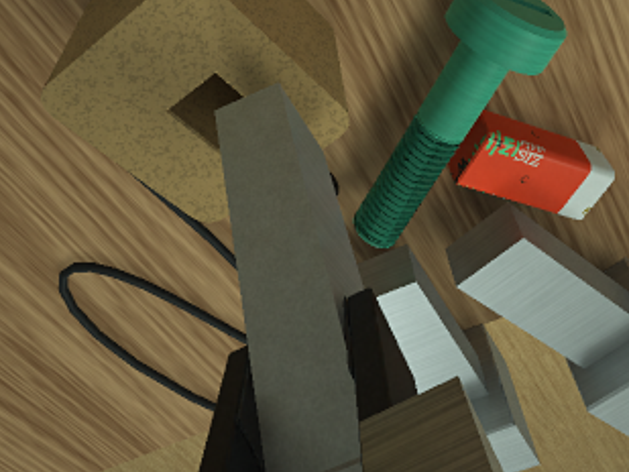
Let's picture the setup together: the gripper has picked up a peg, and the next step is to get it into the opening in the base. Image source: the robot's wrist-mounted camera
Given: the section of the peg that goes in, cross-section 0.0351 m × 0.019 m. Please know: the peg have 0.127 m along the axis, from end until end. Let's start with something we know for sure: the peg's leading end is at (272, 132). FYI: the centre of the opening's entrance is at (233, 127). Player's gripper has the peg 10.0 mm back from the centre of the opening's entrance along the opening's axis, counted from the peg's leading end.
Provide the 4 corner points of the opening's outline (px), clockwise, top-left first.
(168, 110), (215, 74), (296, 143), (250, 176)

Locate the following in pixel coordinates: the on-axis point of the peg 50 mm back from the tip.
(310, 300)

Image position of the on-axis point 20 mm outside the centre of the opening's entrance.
(230, 174)

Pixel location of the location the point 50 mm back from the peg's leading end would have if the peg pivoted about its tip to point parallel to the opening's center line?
(272, 281)

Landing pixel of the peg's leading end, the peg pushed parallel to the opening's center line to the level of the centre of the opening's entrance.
(272, 110)

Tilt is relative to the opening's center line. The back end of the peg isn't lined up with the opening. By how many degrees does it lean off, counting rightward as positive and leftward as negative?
+10°

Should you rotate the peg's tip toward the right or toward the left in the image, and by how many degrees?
Toward the right, 10°

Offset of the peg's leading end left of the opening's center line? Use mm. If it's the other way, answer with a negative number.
-11.2

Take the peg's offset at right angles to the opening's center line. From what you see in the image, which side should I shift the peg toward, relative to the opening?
The left

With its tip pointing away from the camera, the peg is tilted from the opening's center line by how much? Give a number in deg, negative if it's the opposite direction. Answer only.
-10

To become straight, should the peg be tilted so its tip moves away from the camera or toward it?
It should be tilted so its tip moves away from the camera.

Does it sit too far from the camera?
No.

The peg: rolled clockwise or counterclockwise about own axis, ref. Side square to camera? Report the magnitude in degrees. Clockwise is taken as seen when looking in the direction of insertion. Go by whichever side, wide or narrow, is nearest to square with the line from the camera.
counterclockwise, 15°

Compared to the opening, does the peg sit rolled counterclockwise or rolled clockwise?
clockwise

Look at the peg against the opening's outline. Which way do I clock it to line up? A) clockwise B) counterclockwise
B
